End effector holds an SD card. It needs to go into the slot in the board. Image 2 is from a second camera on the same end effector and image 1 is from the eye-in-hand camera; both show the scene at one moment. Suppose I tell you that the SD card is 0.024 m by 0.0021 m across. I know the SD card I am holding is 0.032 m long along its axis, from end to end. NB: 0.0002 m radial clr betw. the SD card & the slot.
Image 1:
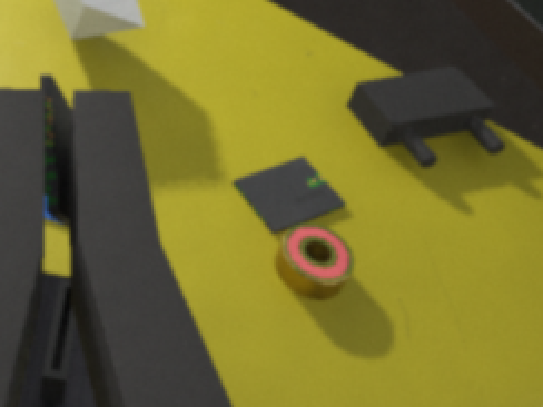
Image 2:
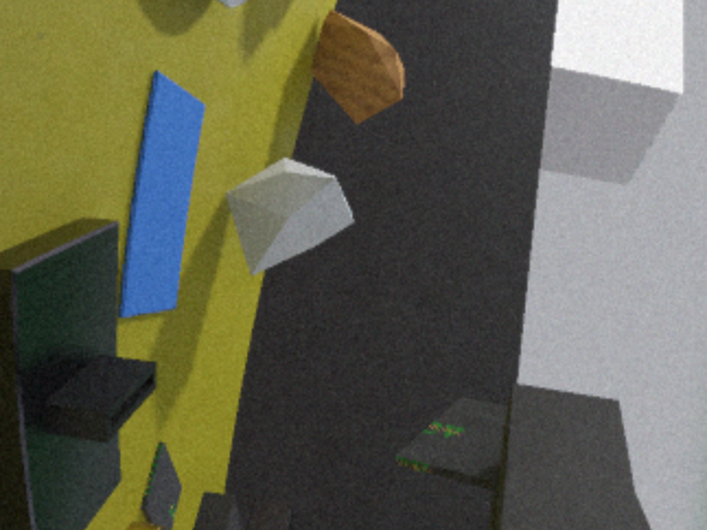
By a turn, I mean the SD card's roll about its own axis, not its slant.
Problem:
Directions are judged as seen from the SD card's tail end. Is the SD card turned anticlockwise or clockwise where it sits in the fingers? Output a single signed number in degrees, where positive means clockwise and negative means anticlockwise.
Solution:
-3
